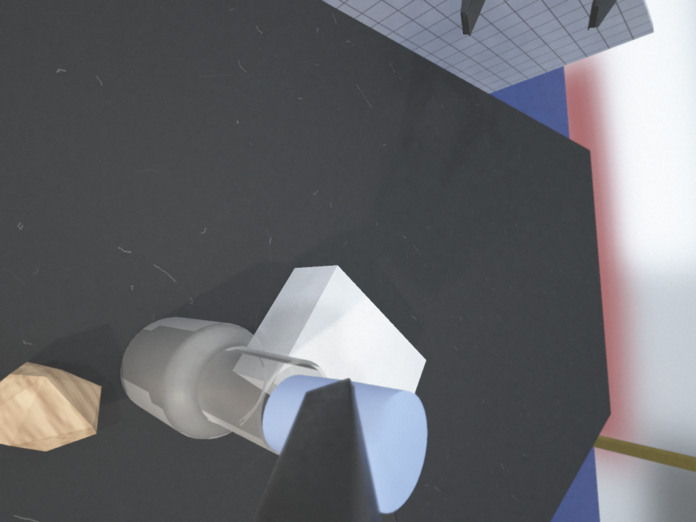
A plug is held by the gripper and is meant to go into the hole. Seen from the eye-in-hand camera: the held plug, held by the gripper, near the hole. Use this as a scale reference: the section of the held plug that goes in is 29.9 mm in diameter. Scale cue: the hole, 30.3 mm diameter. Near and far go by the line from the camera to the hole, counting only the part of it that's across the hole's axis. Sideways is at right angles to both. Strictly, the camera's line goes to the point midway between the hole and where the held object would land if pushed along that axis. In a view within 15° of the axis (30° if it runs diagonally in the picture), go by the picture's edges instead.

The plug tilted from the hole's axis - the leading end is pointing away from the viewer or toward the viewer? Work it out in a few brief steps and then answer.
Leading end at [292, 412]
30 mm back along its center line: [359, 435]
If it were straight, that would be at [354, 435]
The difference has a component of 5.0 px away from the viewer
At about 2.16 px/mm, that's 5.0 / 2.16 = 2.3 mm
Its back end leans asin(2.3 / 30) = 4° that way, so its leading end points toward the viewer
Answer: Toward
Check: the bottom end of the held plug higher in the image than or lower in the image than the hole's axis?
Lower
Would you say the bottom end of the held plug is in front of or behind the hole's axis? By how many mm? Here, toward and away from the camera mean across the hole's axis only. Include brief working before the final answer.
Leading end at [292, 412], hole at [297, 406]
Gap along the axis ≈ 1.2 mm
Pushed straight in, it lands at [290, 411]
Its miss has a component of 4.3 px toward the viewer
Scale that way ≈ 2.11 px/mm
Offset = 4.3 / 2.11 = 2.0 mm
Answer: In front, 2.0 mm
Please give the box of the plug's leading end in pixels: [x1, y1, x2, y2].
[262, 374, 318, 452]
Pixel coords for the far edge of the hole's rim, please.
[325, 416]
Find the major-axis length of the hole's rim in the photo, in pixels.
90 px
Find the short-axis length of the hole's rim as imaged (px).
63 px
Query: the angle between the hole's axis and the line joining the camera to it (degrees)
41°
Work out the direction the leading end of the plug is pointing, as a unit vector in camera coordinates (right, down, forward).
[-0.76, 0.03, 0.64]
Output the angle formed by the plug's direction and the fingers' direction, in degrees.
49°
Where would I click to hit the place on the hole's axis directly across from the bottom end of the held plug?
[299, 407]
